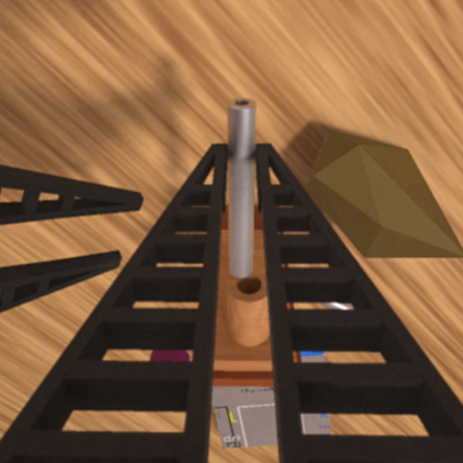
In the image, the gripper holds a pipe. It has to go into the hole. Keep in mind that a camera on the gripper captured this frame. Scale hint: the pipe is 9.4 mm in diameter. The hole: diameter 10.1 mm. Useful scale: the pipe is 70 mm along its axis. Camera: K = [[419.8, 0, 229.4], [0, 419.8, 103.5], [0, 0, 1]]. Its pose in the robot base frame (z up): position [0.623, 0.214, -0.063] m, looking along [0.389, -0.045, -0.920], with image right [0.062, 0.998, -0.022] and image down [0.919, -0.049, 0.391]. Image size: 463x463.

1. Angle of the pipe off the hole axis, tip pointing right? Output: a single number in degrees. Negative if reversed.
-1

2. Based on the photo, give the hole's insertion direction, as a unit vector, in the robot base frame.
[1.00, -0.05, 0.00]

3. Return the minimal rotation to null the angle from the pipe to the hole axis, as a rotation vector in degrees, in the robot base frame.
[0, -1, 1]

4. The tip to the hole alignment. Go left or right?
Right

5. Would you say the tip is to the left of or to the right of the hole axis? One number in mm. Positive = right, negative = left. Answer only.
-3.2

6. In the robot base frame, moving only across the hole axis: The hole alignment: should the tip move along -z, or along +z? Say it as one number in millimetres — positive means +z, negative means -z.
-0.2
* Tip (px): x=240, y=268
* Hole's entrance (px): x=249, y=284
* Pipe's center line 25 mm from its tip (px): x=241, y=216
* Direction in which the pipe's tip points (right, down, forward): [0.01, 0.92, 0.40]
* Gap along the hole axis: 8.3 mm
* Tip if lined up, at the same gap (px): x=249, y=268
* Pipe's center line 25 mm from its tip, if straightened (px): x=240, y=216
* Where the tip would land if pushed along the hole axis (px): x=240, y=284
